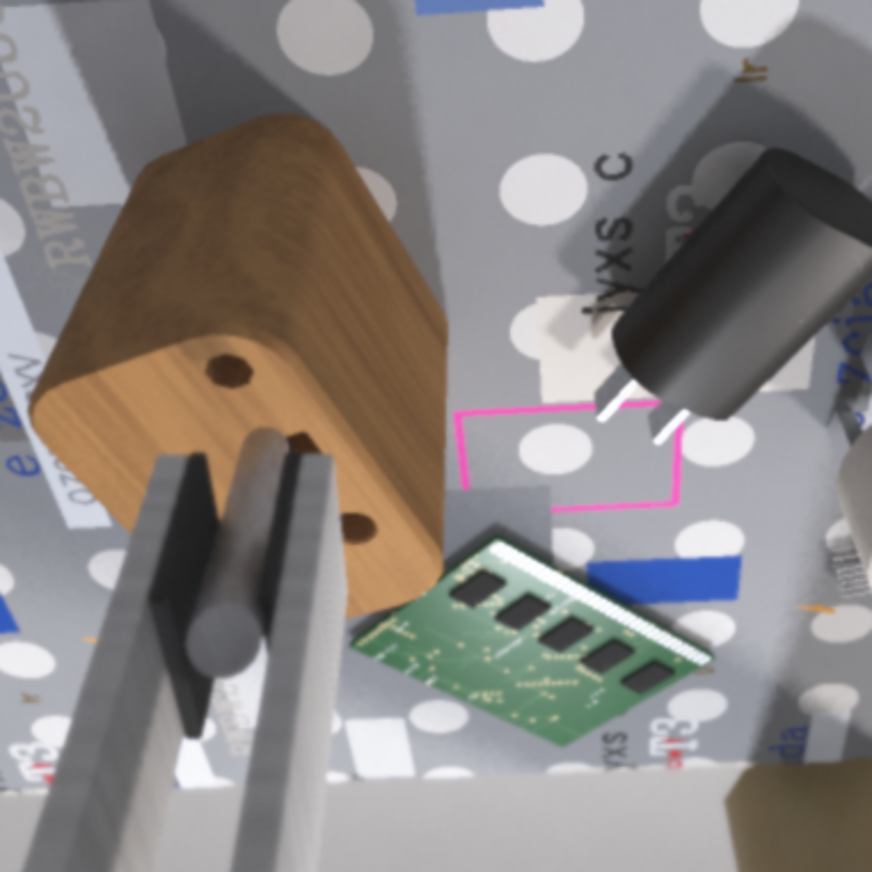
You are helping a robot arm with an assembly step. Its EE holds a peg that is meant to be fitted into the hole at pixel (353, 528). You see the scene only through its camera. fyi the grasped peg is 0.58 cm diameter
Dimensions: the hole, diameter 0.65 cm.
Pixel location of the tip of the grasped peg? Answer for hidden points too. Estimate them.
[264, 449]
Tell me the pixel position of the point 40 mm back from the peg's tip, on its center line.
[231, 607]
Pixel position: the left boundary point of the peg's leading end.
[241, 447]
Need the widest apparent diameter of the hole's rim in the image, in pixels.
45 px
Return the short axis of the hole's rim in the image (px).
28 px
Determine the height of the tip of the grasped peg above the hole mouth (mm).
8.2 mm
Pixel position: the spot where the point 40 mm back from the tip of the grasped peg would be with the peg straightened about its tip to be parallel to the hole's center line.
[186, 817]
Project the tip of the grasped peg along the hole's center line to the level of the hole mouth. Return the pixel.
[275, 398]
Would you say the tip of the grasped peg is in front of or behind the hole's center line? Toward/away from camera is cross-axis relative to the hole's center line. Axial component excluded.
In front
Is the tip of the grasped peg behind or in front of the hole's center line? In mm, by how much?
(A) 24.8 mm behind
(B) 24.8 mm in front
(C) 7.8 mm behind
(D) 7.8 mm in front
B
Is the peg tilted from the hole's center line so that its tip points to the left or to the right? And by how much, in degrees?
Left, 2 degrees
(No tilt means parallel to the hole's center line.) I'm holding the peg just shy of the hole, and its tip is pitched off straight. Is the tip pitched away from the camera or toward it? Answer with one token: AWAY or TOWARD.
AWAY
